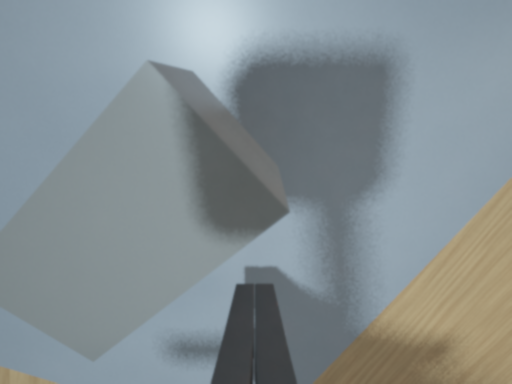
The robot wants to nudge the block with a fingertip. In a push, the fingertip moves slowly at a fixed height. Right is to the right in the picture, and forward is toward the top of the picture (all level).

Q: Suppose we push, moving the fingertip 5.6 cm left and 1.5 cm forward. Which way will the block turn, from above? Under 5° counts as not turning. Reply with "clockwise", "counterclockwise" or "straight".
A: clockwise

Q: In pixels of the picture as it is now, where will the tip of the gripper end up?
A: [59, 260]
